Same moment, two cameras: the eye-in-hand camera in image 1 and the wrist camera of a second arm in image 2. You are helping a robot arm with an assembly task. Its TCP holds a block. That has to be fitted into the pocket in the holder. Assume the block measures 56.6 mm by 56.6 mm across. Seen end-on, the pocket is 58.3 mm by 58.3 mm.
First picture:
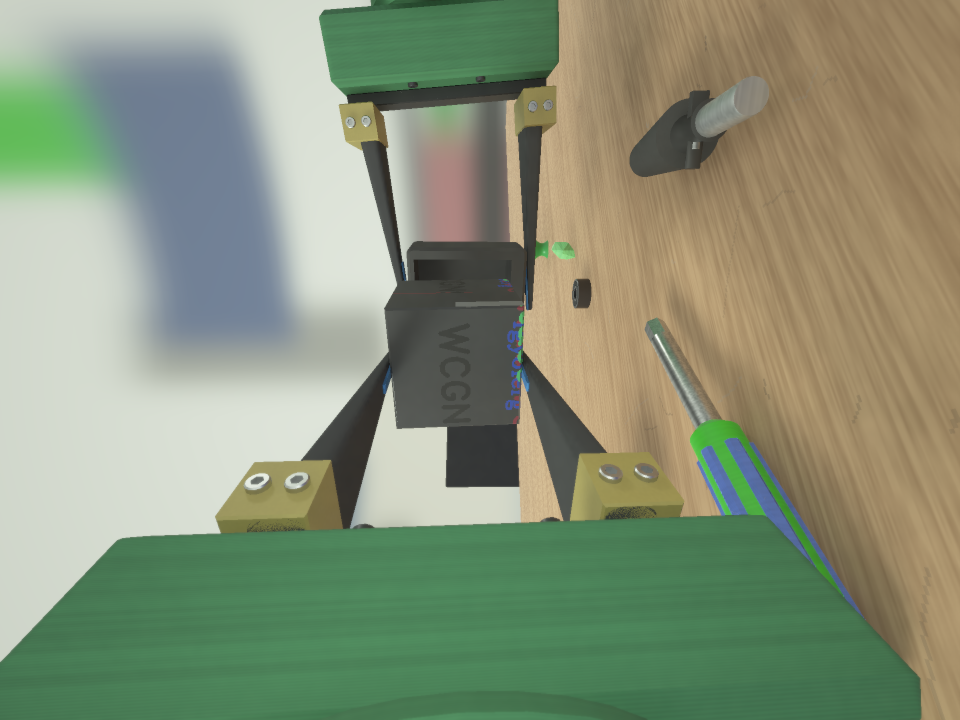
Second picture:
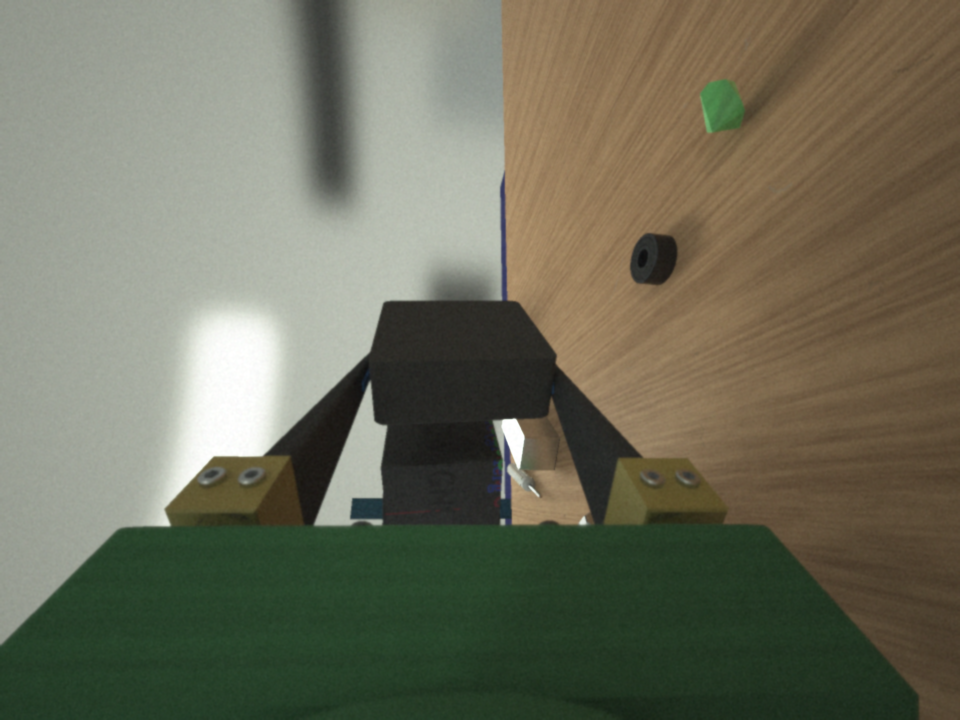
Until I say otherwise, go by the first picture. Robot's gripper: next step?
Shift the block 5.1 mm right and 4.4 mm to the near side. Then guide it straight in.
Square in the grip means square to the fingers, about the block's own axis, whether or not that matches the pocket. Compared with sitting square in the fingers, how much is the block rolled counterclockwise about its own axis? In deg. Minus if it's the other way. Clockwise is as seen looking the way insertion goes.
1
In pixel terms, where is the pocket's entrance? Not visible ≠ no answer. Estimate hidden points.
(463, 307)
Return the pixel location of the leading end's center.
(455, 330)
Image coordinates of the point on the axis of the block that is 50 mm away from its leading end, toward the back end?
(456, 366)
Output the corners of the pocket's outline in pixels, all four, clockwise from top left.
(413, 259), (511, 259), (507, 349), (418, 350)
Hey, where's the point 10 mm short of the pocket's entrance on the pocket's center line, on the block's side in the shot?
(463, 311)
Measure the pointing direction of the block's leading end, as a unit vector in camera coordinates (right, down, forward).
[-0.07, -0.39, 0.92]
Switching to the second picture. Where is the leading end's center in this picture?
(441, 427)
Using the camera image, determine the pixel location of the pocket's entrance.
(451, 381)
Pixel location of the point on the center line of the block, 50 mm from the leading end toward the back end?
(442, 498)
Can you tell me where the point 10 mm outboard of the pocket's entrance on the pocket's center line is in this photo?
(451, 398)
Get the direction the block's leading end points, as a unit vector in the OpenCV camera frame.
[0.03, -0.90, -0.43]
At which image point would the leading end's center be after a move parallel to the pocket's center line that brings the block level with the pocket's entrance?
(441, 377)
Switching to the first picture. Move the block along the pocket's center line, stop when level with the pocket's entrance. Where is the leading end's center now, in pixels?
(455, 314)
